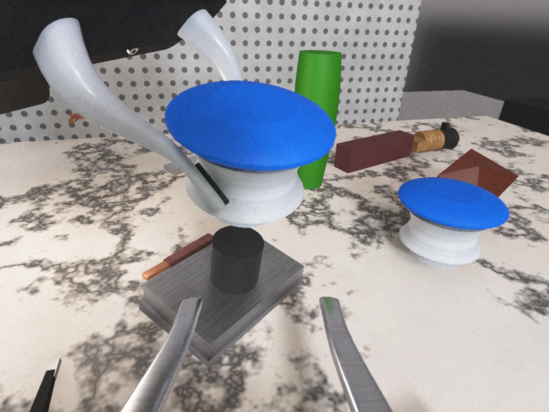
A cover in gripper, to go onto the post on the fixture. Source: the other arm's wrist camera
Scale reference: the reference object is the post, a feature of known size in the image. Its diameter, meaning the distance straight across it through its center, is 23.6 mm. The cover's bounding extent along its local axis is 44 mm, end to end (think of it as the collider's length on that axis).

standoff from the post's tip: 23.7 mm
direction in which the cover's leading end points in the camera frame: [-0.14, 0.76, 0.64]
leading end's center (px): (243, 203)
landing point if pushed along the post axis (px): (238, 246)
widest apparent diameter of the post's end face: 52 px
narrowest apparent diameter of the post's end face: 33 px
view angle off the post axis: 50.0°
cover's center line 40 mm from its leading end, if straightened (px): (254, 107)
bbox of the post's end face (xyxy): [212, 225, 264, 259]
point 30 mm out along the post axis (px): (245, 184)
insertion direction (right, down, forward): [-0.14, 0.82, 0.55]
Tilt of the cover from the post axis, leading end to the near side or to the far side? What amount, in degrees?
far side, 6.2°
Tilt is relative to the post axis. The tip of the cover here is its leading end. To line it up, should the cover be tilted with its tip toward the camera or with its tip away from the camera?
Tilt it 6.2° with its tip toward the camera.
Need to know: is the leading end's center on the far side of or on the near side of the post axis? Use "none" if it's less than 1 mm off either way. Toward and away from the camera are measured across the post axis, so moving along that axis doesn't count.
near side
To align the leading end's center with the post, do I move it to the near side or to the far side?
far side
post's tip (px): (238, 241)
